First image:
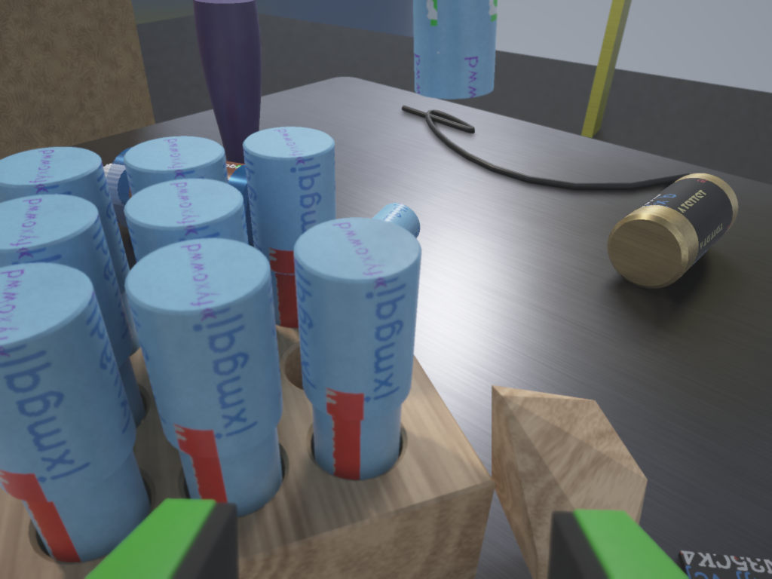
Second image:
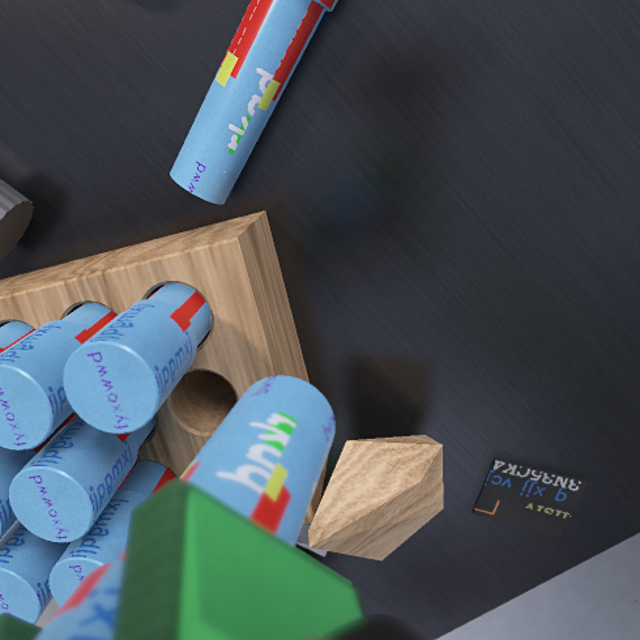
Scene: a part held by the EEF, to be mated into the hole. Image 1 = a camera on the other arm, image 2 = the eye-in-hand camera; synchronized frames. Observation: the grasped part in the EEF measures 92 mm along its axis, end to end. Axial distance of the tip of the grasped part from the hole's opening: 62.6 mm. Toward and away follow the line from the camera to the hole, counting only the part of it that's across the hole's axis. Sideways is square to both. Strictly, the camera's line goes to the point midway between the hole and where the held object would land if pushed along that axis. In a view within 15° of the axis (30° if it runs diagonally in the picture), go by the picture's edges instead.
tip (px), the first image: (453, 89)
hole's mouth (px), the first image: (324, 362)
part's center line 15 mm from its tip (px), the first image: (454, 22)
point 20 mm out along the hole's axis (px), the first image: (322, 300)
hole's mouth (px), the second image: (202, 403)
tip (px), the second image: (284, 423)
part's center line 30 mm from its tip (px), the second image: (240, 503)
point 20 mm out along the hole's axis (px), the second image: (184, 433)
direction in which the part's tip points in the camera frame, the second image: [0.29, -0.36, 0.89]
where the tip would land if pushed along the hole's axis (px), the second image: (317, 320)
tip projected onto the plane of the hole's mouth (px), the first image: (433, 297)

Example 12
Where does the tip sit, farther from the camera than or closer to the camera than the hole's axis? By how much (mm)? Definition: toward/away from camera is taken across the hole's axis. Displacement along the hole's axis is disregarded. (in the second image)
closer, 39.4 mm

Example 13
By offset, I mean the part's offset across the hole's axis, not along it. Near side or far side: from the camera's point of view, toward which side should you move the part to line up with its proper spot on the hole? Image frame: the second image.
Far side

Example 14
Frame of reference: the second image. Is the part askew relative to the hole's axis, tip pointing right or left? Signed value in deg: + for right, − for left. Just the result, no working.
+5

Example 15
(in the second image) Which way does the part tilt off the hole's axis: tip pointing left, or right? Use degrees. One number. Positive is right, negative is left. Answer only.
+5
